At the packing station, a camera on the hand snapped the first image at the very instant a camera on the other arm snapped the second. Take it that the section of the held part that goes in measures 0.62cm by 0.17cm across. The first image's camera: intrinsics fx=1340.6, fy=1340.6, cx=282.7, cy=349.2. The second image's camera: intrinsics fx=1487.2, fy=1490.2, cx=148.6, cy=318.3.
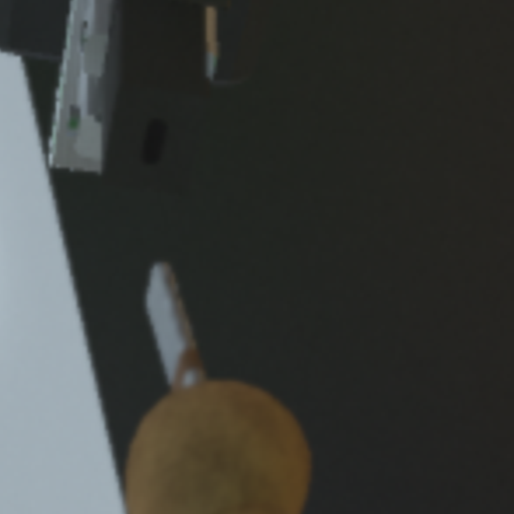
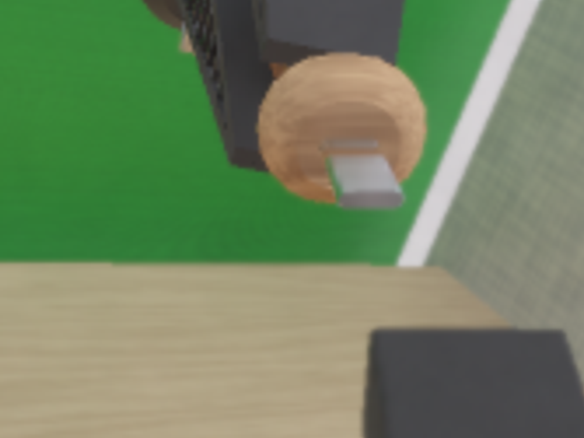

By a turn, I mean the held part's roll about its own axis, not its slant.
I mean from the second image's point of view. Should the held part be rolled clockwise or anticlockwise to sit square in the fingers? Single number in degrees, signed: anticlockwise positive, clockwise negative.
-13
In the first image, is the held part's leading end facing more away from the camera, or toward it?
Away
